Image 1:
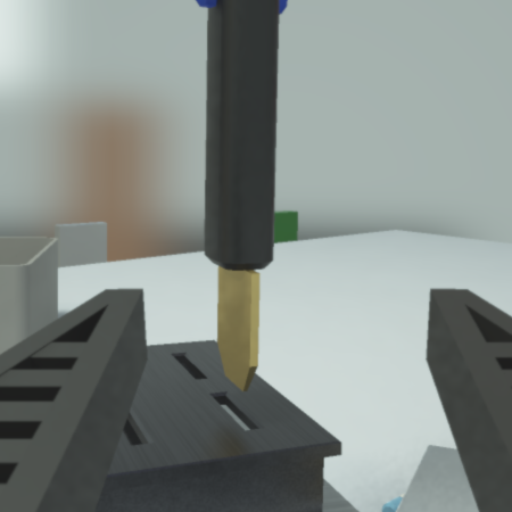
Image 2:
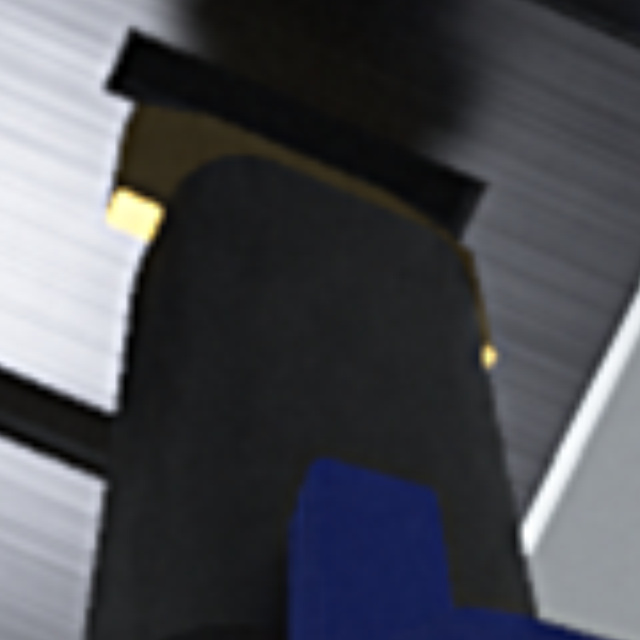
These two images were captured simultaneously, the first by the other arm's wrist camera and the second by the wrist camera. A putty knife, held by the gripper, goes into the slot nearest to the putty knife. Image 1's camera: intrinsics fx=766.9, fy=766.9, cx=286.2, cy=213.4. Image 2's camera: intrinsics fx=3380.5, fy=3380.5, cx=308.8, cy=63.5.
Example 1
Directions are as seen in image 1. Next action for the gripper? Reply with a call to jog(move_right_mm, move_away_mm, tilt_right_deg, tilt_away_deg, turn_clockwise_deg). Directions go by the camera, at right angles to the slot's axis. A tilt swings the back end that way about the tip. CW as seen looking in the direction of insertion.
jog(0.1, 0.0, 0, 0, 0)
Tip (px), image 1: [235, 383]
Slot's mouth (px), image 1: [235, 409]
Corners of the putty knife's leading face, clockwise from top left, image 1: [225, 375], [229, 375], [247, 391], [243, 391]
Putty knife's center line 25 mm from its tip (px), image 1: [237, 286]
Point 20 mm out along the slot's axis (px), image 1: [237, 333]
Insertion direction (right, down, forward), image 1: [-0.03, 1.00, 0.09]
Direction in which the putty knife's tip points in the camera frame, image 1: [-0.02, 1.00, 0.09]
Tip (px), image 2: [296, 162]
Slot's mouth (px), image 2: [295, 136]
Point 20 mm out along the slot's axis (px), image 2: [298, 210]
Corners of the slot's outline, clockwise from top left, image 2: [135, 40], [475, 187], [453, 232], [115, 85]
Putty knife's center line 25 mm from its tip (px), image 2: [299, 262]
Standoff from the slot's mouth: 7.0 mm
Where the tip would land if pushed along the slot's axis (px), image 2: [295, 137]
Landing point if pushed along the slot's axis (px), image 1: [235, 409]
